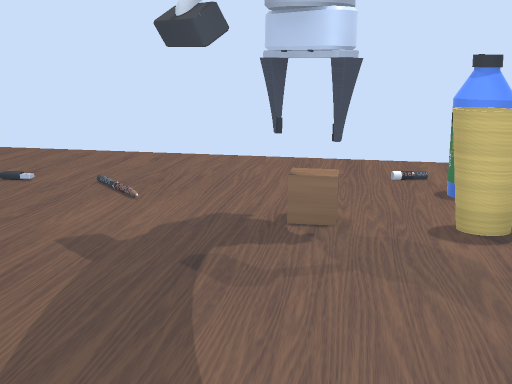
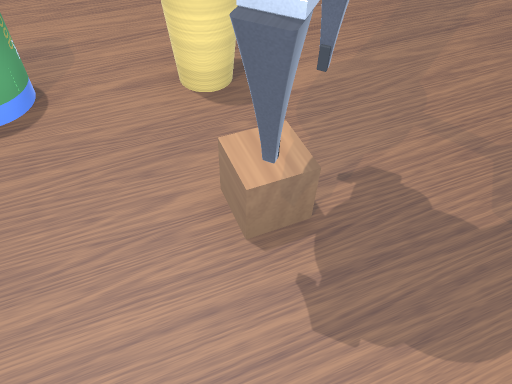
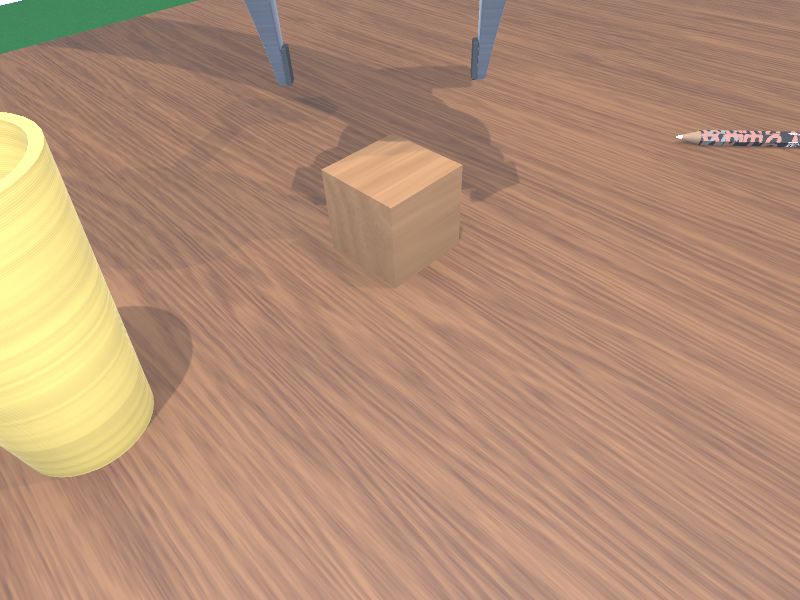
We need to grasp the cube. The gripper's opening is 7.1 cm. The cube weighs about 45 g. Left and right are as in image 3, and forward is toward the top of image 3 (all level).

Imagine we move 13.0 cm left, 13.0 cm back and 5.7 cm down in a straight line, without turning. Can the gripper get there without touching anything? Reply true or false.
false
